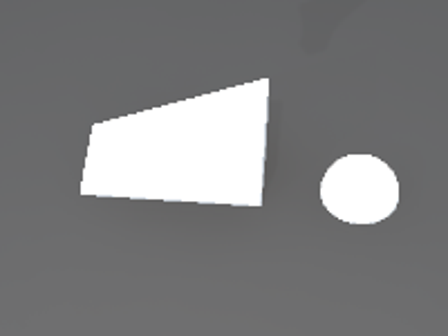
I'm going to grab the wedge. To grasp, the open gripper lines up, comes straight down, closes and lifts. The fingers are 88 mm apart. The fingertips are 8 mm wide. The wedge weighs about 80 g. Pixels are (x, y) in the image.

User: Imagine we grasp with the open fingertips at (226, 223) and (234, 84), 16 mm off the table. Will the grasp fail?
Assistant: No
